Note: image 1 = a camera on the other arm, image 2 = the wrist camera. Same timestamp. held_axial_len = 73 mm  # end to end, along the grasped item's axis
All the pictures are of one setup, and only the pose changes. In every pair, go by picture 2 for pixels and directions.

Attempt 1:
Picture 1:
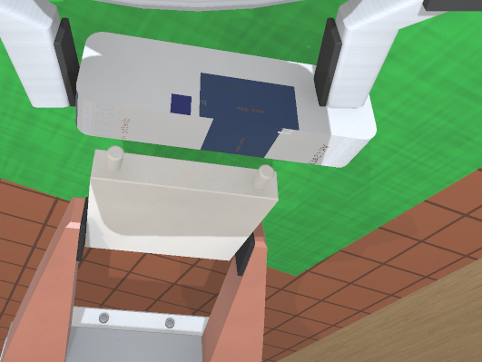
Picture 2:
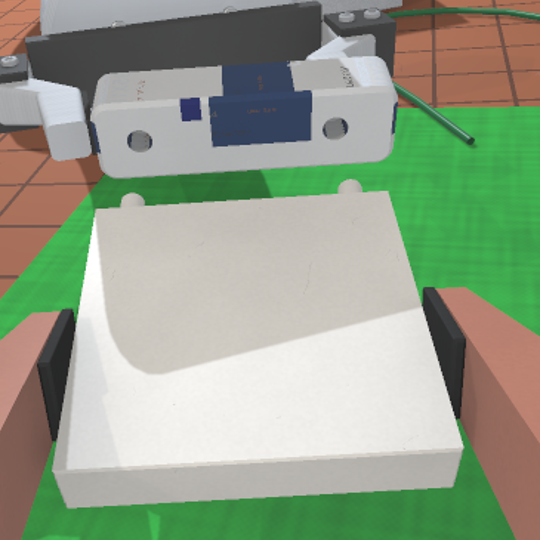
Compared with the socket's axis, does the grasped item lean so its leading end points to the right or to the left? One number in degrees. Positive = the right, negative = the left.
0
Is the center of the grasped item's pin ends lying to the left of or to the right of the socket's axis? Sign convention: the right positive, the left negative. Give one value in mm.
0
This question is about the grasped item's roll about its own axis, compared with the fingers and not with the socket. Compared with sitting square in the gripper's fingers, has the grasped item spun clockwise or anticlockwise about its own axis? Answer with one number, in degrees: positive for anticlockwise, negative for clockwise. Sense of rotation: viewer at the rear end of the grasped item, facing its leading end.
0
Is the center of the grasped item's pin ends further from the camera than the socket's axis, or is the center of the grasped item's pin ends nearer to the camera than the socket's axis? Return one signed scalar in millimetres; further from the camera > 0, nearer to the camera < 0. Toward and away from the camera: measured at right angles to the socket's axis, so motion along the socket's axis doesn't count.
0
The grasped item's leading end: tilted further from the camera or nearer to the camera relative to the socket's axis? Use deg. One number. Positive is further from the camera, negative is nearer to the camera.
0
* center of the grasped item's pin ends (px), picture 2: (240, 194)

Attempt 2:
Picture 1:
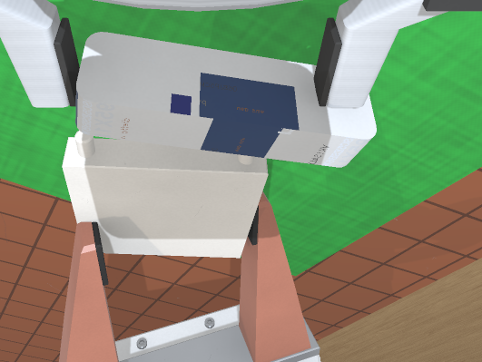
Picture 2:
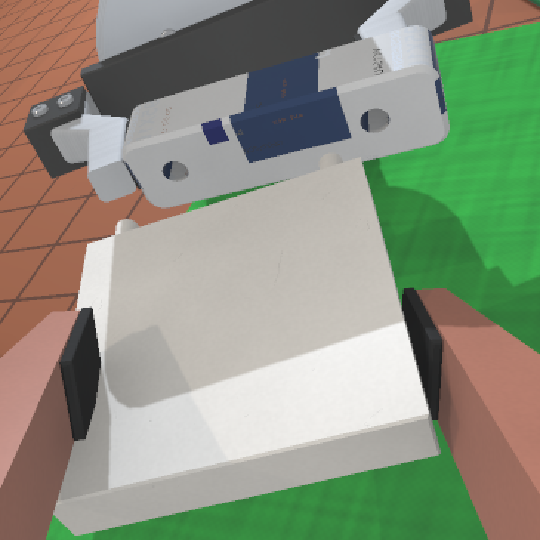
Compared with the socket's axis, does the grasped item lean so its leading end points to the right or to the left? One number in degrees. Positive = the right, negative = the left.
-6
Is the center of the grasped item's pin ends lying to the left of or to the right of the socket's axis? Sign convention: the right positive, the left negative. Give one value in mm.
-9
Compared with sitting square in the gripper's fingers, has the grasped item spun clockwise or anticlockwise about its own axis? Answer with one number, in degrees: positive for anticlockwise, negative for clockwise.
17
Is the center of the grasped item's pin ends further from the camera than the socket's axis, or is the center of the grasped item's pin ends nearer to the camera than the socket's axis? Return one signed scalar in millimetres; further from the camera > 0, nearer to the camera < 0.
4
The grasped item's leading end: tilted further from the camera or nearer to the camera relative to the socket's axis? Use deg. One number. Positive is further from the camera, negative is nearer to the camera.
7
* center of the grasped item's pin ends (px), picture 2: (225, 195)

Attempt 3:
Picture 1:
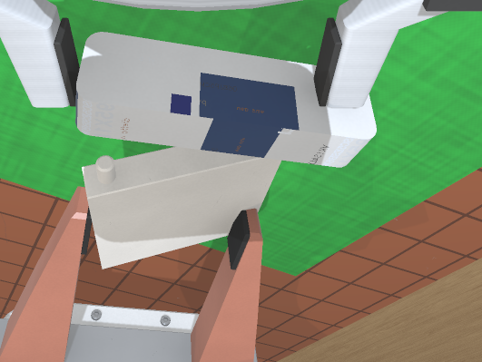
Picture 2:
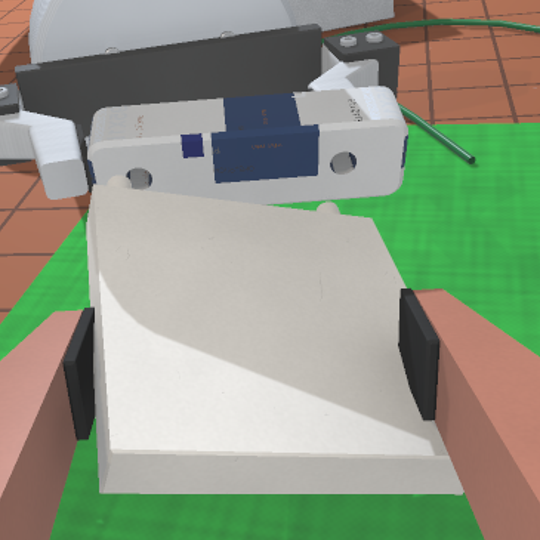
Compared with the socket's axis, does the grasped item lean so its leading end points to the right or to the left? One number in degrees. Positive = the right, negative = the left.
-7
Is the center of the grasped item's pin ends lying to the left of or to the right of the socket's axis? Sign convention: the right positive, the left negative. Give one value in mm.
-4
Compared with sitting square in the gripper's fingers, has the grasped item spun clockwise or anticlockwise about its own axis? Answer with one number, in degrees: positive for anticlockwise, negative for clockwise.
-18
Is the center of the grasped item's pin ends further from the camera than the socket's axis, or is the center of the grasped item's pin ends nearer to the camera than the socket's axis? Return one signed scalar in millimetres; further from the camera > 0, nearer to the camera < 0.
-2
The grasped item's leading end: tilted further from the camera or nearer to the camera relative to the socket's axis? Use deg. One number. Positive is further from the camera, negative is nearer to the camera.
0
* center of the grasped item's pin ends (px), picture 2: (226, 197)

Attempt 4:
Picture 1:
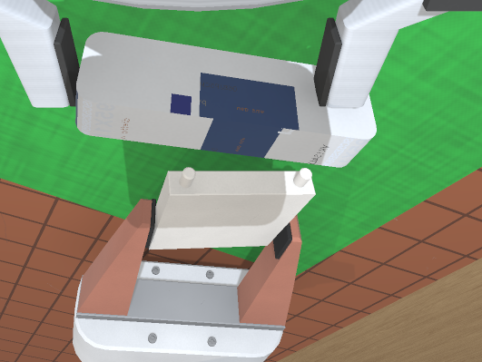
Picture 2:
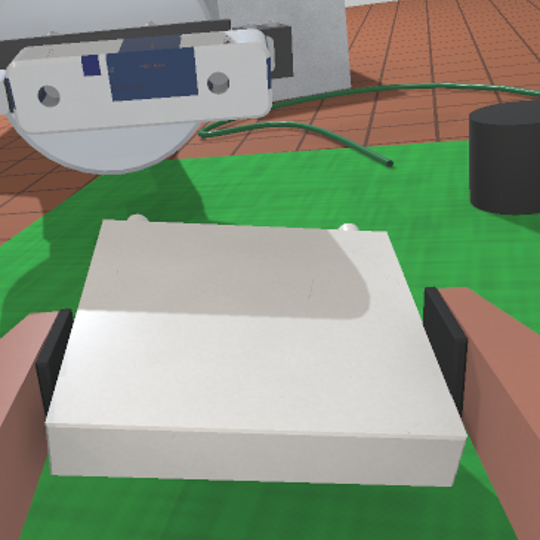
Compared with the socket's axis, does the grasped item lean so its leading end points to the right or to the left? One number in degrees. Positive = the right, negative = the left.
0
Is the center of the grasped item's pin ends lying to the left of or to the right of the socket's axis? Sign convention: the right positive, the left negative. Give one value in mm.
31
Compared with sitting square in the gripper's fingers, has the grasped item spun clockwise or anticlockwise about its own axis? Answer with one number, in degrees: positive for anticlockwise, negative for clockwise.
-7
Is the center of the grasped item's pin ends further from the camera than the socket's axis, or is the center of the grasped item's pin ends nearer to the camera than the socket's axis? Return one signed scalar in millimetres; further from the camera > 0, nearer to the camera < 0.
10
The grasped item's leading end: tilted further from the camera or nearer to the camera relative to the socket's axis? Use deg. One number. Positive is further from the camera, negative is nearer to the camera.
0
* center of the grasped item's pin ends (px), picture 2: (243, 227)

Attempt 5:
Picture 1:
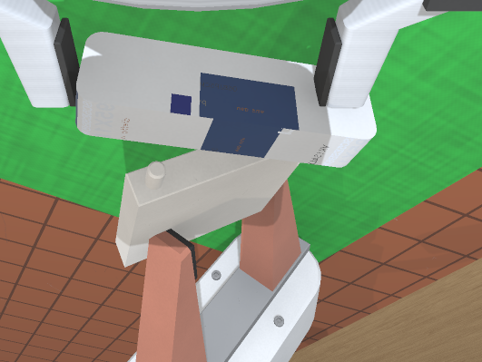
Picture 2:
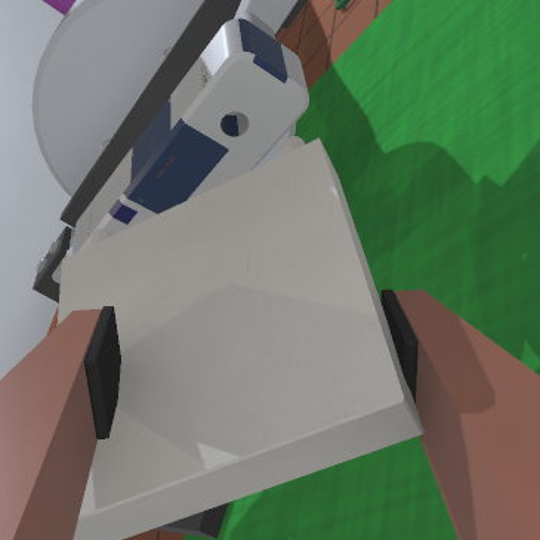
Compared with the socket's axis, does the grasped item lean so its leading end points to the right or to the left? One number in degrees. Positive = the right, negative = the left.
-3
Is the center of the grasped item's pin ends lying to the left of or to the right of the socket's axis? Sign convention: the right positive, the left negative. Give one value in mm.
4
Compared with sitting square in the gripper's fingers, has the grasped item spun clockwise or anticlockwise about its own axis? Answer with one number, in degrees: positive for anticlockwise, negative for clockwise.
23
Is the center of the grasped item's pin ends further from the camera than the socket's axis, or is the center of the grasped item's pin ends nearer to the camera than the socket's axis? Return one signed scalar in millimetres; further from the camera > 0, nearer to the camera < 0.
-8
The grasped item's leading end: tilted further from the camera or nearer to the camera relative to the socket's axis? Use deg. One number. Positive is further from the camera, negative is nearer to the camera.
0
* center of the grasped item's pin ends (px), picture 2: (193, 192)

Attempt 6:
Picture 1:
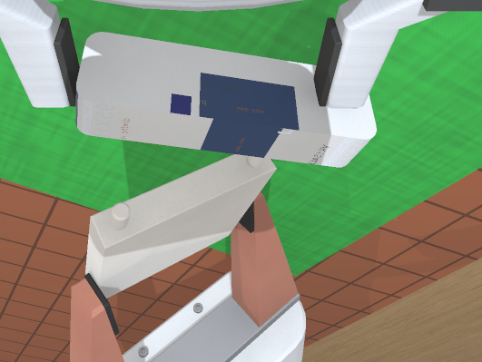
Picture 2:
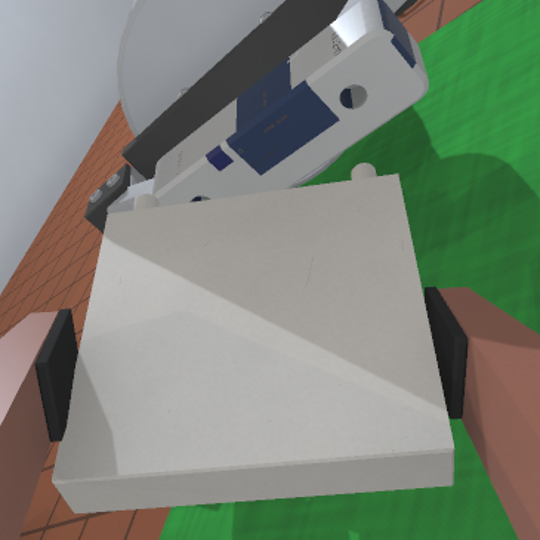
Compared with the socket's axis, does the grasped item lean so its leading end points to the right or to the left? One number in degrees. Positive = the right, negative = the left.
0
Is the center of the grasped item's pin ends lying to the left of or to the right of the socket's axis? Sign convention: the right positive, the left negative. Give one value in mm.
-5
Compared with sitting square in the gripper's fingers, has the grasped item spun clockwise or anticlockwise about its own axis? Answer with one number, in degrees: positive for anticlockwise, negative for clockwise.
8
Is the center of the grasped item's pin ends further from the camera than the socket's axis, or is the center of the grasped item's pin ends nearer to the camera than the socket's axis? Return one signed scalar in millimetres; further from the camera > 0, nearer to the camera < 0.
-6
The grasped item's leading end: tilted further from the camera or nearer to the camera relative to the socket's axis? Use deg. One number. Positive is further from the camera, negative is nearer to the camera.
0
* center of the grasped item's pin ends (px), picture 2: (253, 186)
